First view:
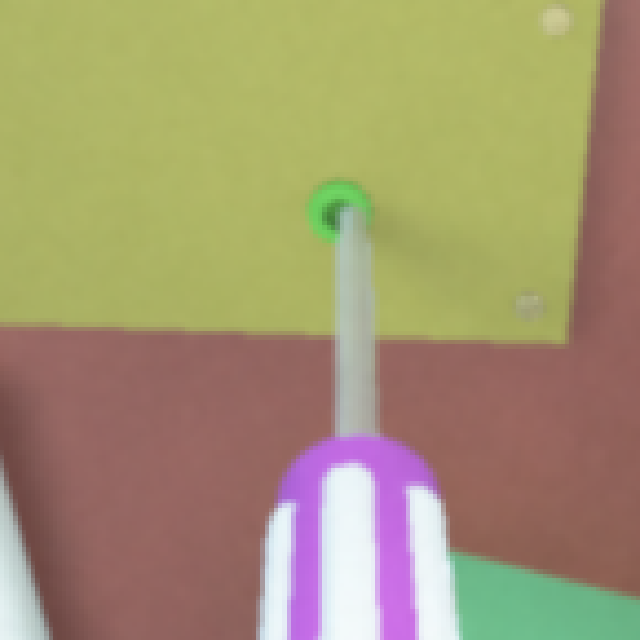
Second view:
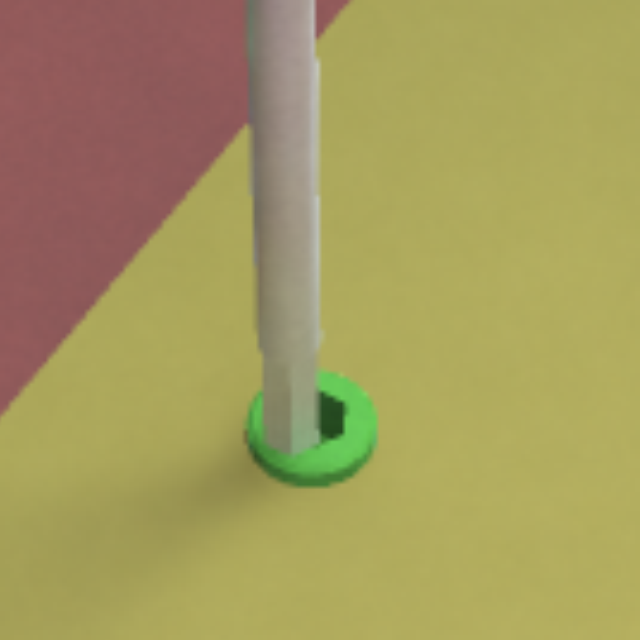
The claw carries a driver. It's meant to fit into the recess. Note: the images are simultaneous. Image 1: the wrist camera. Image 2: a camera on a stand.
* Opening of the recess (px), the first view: (339, 215)
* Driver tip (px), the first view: (353, 218)
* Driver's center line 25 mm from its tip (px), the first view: (354, 292)
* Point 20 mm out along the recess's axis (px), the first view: (339, 272)
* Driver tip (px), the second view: (291, 433)
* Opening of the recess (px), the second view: (311, 418)
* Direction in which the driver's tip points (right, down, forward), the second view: [-0.02, 0.63, 0.78]
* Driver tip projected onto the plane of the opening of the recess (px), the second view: (291, 434)
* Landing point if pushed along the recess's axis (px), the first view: (353, 218)
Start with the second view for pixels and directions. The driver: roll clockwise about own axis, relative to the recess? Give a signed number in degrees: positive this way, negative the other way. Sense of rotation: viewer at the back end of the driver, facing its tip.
-4
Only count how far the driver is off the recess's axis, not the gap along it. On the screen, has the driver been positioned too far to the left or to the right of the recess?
It has been positioned too far to the left.
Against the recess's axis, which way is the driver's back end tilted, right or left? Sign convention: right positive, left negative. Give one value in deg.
0
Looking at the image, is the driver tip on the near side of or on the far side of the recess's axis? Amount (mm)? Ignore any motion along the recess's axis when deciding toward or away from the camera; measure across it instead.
1.3 mm to the near side
